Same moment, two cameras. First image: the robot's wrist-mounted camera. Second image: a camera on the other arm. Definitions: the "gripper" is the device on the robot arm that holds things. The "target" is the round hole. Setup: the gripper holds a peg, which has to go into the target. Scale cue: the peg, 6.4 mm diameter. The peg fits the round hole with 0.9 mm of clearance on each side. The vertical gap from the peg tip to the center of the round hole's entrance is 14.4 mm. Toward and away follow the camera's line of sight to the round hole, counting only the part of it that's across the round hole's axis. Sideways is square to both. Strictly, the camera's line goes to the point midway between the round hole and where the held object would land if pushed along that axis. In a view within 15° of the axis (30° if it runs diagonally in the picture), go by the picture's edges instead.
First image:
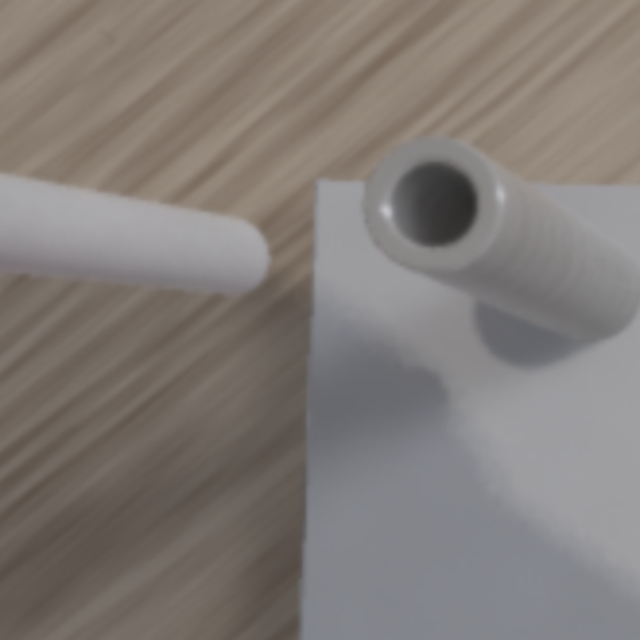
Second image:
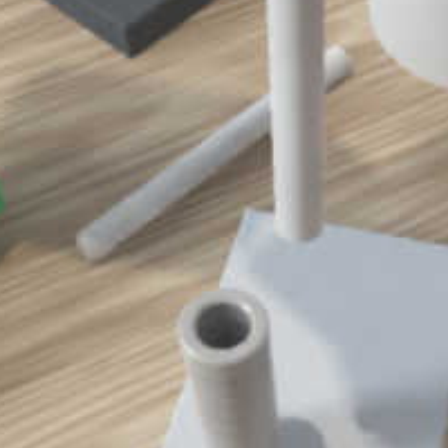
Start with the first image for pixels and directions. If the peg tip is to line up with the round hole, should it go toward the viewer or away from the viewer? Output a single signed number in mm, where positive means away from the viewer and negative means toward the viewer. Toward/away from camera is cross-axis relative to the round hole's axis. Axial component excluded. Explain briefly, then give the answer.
The first image: tip at (235, 256), round hole at (431, 203)
The second image: tip at (300, 230), round hole at (223, 324)
Let g be the gap along the axis, d the offset away from the first image's camera, and s the offset downward in the first image
s ≈ 11.4 mm
In the first image it looks 10.8 mm out along the axis: 0.45 g + 0.89 d - 0.07 s = 10.8
In the second image it looks 10.9 mm out along the axis: 0.55 g - 0.61 d + 0.57 s = 10.9
Solving: g = 14.4 mm, d = 5.8 mm
=> -5.8

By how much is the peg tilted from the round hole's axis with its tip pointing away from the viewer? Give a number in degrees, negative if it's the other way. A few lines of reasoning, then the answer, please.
Tip at (235, 256)
20 mm back along its center line: (79, 234)
If it were straight, that would be at (76, 199)
The difference has a component of 16.6 px toward the viewer
At about 14.06 px/mm, that's 16.6 / 14.06 = 1.2 mm
Its back end leans asin(1.2 / 20) = 3° that way, so its tip points away from the viewer
=> 3

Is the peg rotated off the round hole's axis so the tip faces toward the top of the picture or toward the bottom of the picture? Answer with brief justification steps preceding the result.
Tip at (235, 256)
20 mm back along its center line: (79, 234)
If it were straight, that would be at (76, 199)
The difference has a component of 30.9 px toward the bottom of the picture
At about 14.06 px/mm, that's 30.9 / 14.06 = 2.2 mm
Its back end leans asin(2.2 / 20) = 6° that way, so its tip points toward the top of the picture
=> up

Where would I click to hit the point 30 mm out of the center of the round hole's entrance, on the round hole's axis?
(253, 107)

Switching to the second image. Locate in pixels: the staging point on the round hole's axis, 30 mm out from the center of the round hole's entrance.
(201, 189)

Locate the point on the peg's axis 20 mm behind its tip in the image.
(298, 114)

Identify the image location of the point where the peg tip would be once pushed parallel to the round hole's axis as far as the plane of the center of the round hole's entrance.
(303, 290)

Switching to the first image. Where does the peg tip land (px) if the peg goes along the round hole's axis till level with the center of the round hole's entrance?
(323, 288)

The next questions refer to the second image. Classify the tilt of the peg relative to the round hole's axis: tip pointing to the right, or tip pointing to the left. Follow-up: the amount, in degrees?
2° left

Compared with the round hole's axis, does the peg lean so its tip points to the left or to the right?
left
